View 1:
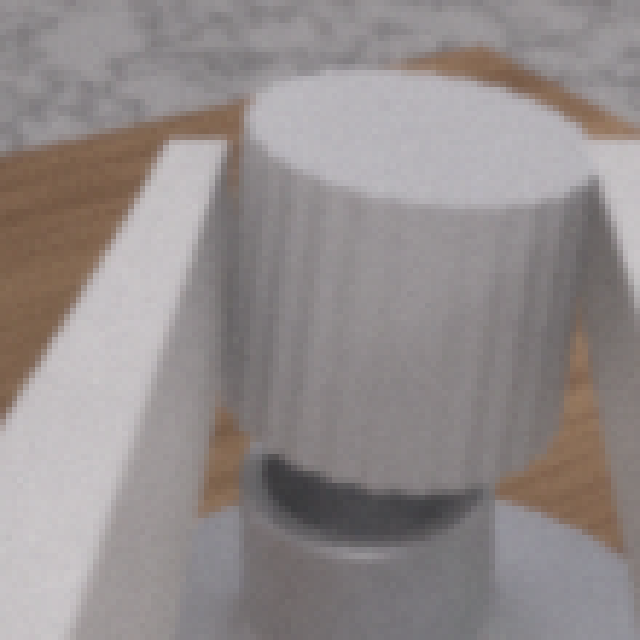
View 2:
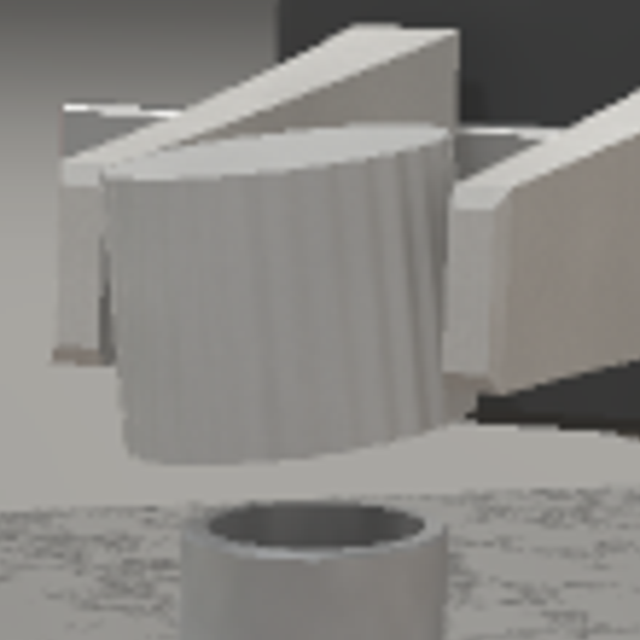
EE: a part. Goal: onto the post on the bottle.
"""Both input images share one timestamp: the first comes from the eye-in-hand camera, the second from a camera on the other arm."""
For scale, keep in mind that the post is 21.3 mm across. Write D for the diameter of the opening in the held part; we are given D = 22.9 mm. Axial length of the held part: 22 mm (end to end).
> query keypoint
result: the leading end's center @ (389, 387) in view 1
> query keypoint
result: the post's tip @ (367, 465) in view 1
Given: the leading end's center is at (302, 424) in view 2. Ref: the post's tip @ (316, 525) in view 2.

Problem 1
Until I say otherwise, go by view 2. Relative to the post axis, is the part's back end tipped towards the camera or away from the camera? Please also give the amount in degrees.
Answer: 0°

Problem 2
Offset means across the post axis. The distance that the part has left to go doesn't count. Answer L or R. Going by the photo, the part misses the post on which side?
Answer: L

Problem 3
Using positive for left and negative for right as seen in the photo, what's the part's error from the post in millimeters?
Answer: +1 mm

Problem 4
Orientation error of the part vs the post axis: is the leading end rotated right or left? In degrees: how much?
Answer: Right, 8°

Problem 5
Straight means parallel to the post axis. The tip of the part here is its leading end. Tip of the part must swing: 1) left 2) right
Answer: 1

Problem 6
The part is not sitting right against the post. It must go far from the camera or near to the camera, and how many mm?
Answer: Near to the camera, by 1 mm.

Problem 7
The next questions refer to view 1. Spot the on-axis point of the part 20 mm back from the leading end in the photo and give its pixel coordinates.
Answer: (419, 157)

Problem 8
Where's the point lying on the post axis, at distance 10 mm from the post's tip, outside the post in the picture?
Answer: (366, 357)

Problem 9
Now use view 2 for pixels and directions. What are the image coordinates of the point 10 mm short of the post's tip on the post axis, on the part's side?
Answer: (321, 400)

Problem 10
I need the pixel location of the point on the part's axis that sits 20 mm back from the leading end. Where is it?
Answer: (279, 178)

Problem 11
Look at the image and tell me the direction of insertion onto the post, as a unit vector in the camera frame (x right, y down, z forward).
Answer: [-0.04, 1.00, -0.04]

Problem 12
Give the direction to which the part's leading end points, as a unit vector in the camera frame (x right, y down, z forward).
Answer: [0.09, 1.00, -0.01]

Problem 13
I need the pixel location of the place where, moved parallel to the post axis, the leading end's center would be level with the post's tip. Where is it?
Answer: (298, 521)

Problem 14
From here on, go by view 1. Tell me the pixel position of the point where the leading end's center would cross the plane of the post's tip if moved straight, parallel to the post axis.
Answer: (389, 471)

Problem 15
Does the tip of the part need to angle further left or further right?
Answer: Further right

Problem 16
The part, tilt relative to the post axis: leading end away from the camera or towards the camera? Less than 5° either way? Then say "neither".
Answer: neither

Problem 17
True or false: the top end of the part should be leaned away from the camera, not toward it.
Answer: False
